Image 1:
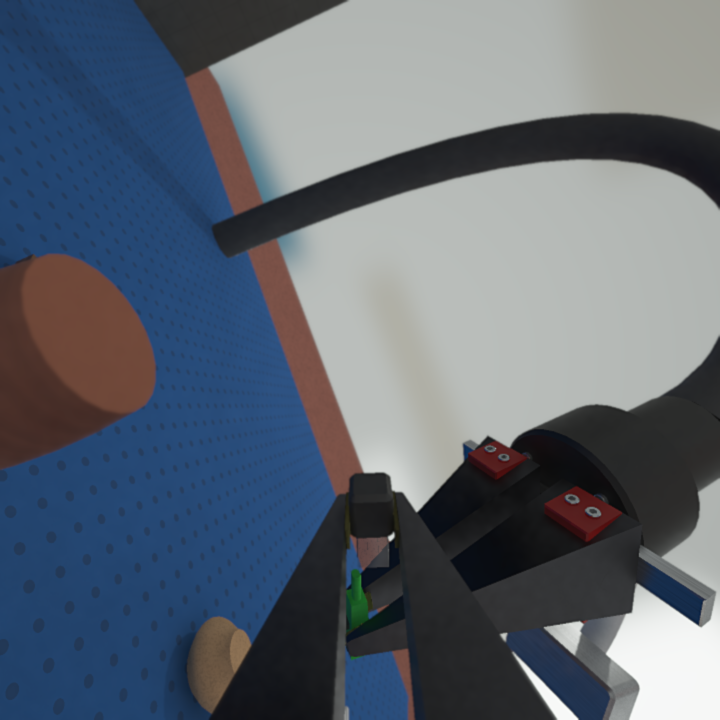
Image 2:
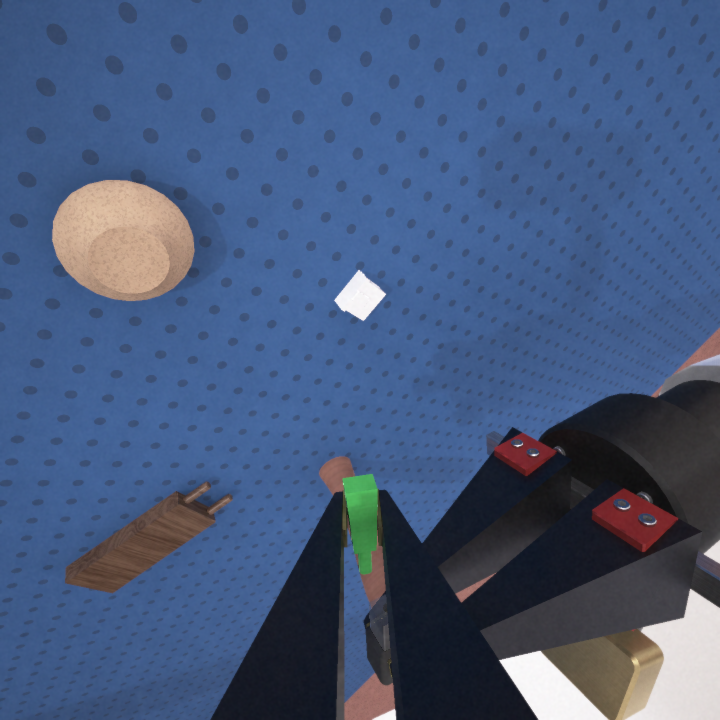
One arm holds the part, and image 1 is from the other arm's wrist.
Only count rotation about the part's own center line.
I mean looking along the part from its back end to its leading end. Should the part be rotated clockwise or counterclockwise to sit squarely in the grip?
clockwise

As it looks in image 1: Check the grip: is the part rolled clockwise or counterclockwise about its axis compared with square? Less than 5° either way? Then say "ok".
clockwise
